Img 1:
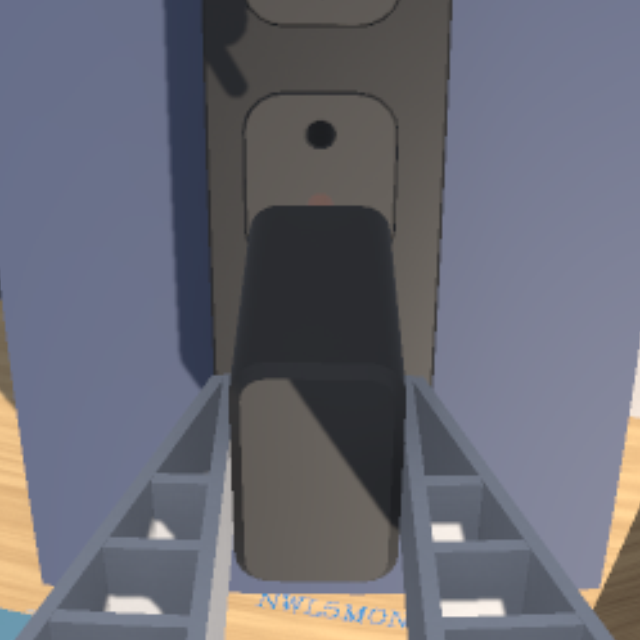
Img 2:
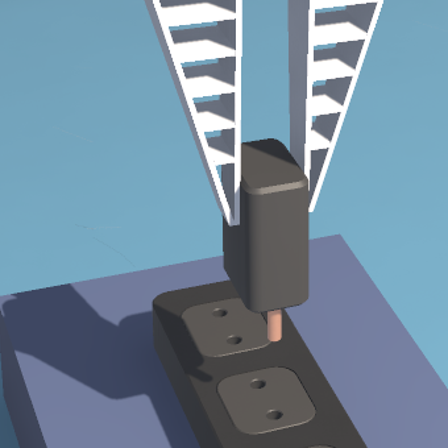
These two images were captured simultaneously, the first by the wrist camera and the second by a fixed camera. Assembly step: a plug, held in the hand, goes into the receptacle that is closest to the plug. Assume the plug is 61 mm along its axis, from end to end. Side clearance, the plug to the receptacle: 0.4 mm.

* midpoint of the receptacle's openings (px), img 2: (265, 399)
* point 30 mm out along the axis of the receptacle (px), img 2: (265, 324)
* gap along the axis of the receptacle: 30 mm
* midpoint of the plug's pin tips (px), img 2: (265, 324)
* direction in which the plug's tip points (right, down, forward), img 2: [-0.07, 0.92, 0.39]
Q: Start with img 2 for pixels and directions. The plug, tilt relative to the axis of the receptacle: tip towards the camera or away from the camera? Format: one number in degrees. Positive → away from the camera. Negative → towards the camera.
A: 0
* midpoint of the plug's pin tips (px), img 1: (320, 256)
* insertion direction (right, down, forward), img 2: [-0.07, 0.92, 0.39]
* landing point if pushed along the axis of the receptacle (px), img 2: (266, 398)
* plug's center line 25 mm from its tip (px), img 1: (319, 334)
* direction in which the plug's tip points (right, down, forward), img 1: [0.01, -0.37, 0.93]
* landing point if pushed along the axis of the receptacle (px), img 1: (320, 181)
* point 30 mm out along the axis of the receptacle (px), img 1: (319, 255)
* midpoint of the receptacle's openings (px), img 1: (320, 181)
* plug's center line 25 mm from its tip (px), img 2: (265, 259)
